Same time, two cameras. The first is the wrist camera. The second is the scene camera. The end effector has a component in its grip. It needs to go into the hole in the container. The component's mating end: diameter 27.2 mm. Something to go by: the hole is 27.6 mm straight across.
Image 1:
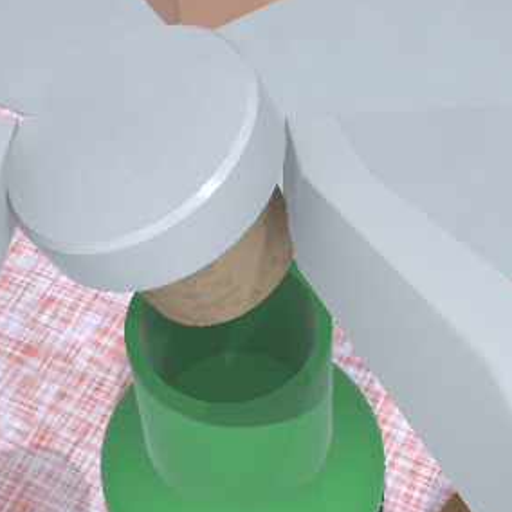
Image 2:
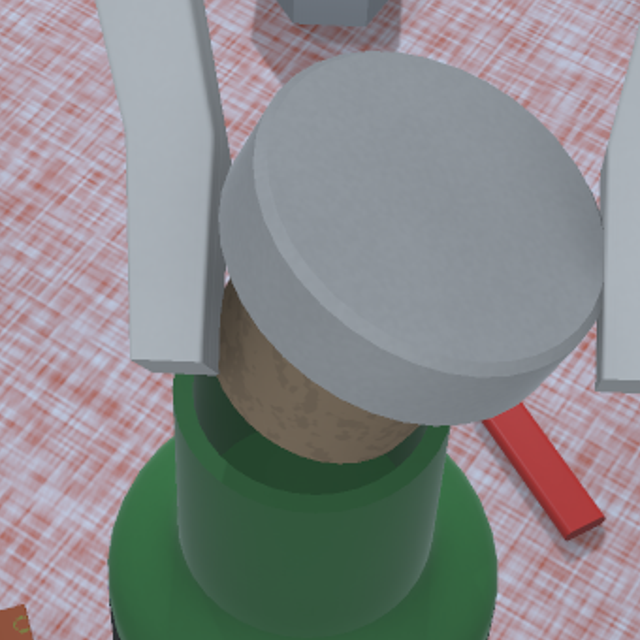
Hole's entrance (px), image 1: [227, 323]
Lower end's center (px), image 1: [218, 251]
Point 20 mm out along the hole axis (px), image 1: [219, 245]
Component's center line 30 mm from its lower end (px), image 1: [125, 131]
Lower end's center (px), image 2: [318, 359]
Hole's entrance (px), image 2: [313, 388]
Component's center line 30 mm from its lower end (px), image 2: [437, 204]
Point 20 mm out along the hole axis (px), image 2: [319, 287]
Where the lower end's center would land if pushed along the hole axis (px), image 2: [314, 421]
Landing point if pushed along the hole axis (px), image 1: [223, 300]
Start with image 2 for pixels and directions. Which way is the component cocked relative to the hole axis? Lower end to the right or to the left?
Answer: Left
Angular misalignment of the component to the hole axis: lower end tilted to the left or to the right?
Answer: Left
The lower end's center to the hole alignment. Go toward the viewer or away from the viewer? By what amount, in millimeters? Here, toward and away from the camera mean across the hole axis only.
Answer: Away, 4.4 mm
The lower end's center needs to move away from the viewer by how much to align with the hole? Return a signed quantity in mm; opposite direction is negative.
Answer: 4.4
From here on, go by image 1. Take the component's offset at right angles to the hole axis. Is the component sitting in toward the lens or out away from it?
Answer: out
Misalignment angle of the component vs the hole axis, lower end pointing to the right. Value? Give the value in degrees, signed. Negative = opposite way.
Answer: 21
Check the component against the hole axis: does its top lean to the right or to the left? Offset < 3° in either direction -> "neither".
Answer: Left
